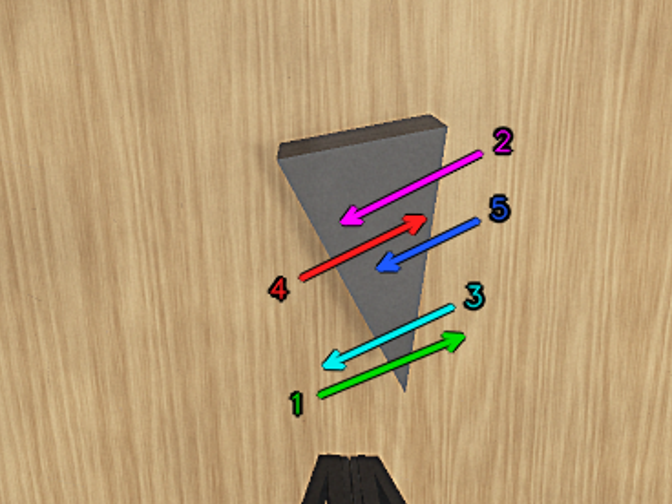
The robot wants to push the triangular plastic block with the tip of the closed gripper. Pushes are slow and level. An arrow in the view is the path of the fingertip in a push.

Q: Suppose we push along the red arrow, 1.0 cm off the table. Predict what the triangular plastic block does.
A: It slides, and turns counterclockwise by about 55° (seen from above).
